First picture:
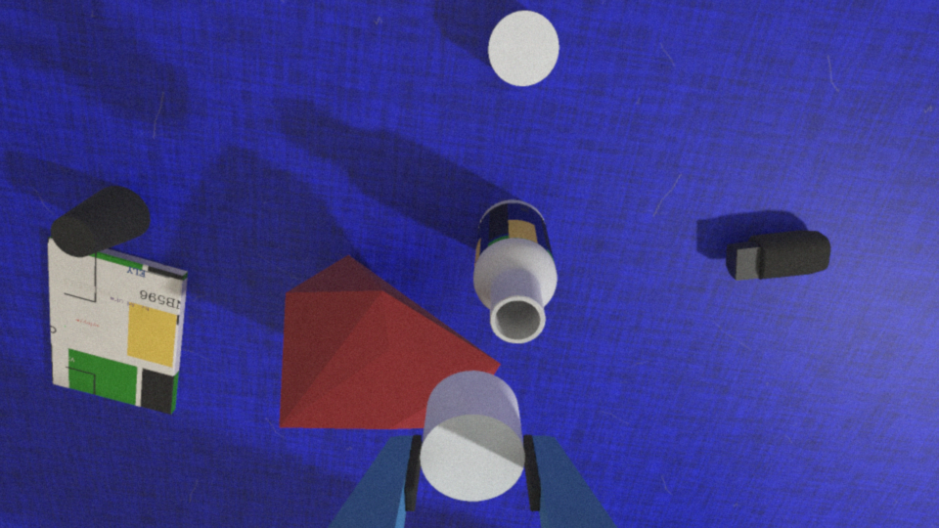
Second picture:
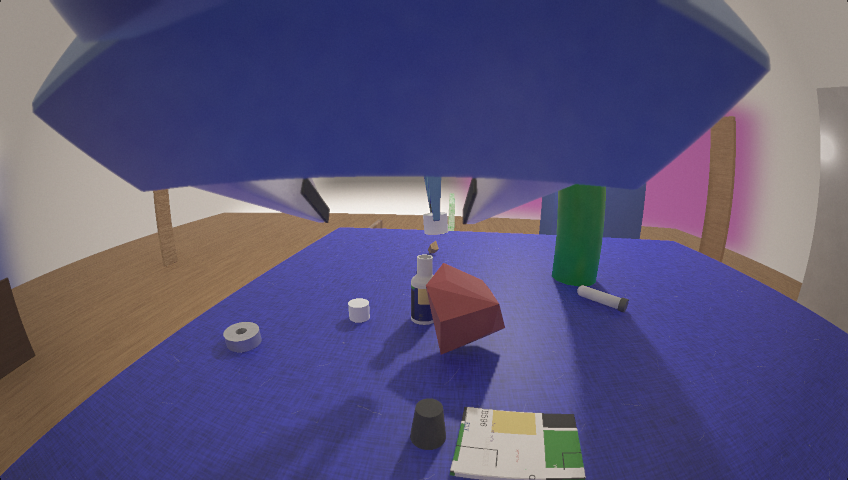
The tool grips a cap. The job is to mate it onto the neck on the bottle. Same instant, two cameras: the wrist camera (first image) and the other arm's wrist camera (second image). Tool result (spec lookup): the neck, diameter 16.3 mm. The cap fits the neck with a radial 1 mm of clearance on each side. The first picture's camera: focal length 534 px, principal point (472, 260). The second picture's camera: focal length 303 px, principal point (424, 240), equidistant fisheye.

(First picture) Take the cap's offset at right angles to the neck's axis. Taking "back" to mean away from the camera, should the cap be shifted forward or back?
forward

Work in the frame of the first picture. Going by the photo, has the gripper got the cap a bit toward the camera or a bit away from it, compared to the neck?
A bit away from the camera, 10 mm.

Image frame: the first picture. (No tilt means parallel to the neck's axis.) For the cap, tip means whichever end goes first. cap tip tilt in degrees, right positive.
-3

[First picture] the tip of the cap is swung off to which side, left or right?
left

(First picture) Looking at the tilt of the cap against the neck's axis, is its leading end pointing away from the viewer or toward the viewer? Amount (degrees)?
away, 5 deg

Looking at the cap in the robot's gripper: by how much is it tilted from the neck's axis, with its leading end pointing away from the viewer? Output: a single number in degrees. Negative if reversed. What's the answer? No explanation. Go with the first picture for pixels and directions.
5
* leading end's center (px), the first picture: (472, 410)
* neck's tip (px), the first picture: (517, 320)
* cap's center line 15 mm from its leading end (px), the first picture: (472, 448)
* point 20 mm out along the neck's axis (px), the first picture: (519, 359)
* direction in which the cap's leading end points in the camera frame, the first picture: [0.00, -0.32, 0.95]
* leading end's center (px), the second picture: (436, 232)
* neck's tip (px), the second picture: (424, 256)
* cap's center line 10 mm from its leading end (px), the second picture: (435, 222)
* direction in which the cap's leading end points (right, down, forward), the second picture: [0.08, 0.98, 0.21]
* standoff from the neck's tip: 28 mm
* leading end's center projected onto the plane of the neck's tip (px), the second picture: (435, 260)
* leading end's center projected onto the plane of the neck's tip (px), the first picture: (476, 348)
